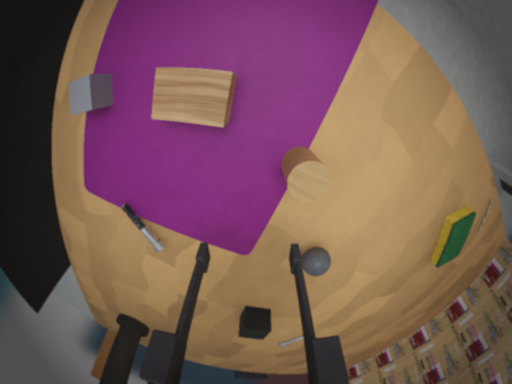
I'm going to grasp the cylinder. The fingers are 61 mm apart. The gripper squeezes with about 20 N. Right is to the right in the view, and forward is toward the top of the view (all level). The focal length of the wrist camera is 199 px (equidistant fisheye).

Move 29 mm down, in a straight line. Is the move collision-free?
Yes.
